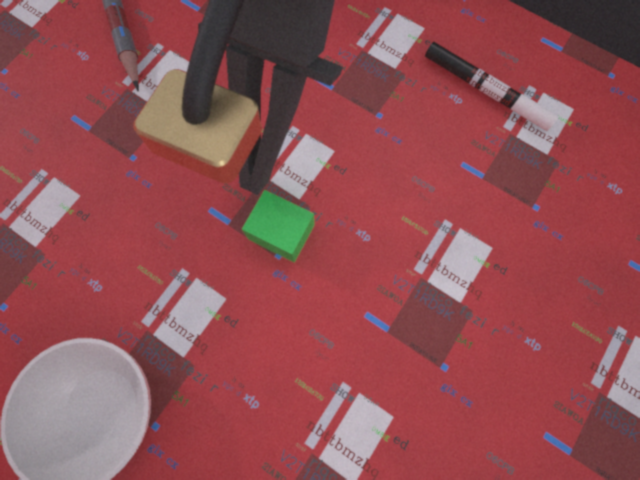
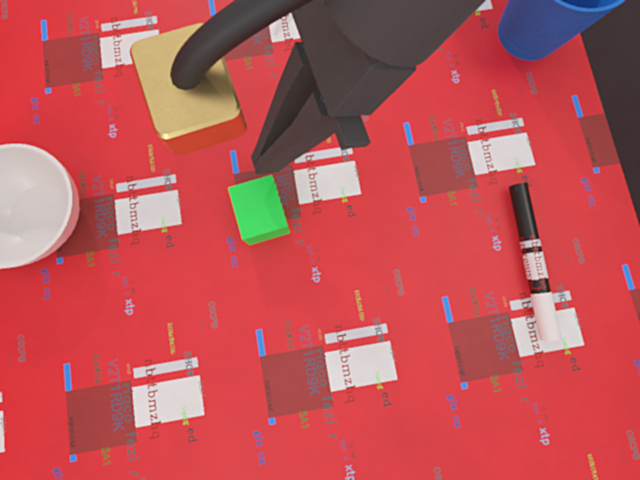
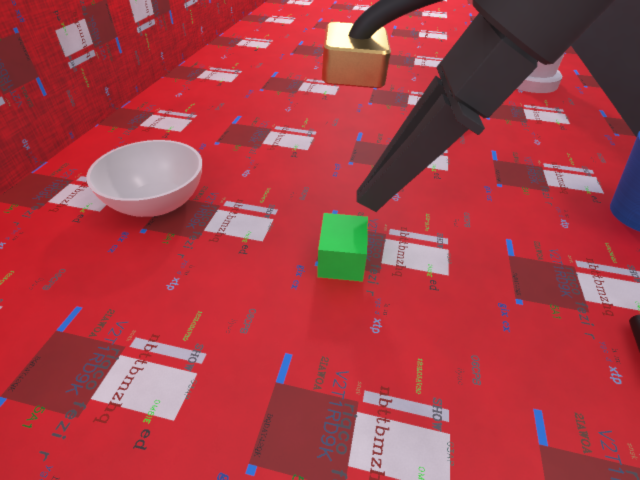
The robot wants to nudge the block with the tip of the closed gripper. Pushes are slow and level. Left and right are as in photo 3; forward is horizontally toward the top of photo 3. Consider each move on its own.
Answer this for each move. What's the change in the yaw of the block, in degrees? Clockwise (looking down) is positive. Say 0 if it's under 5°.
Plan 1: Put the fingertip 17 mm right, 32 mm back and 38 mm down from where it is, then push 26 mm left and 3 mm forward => 0
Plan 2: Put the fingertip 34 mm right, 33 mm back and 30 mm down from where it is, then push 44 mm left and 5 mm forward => 0
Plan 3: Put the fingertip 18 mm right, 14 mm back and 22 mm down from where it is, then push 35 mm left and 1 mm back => -28
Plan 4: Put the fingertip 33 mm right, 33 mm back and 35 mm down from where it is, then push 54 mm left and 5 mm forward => 0
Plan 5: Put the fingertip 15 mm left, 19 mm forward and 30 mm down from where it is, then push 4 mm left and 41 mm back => 0
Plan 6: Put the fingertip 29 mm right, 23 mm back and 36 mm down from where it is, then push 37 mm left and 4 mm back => 0
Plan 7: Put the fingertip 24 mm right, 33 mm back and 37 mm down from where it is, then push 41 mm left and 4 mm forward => 0
